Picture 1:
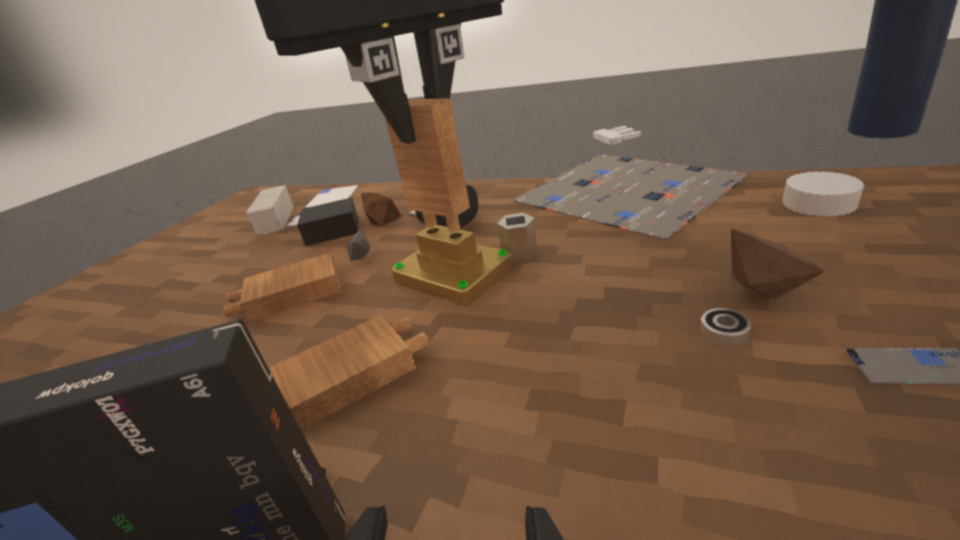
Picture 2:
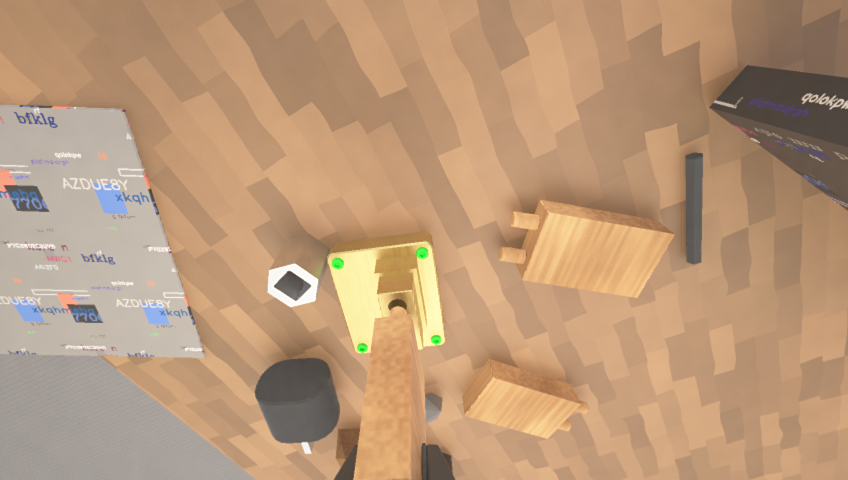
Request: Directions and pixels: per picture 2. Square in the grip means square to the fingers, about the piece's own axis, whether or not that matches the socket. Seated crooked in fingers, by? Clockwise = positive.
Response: -8.4°
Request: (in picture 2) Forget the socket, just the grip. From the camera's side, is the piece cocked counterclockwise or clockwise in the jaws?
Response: counterclockwise
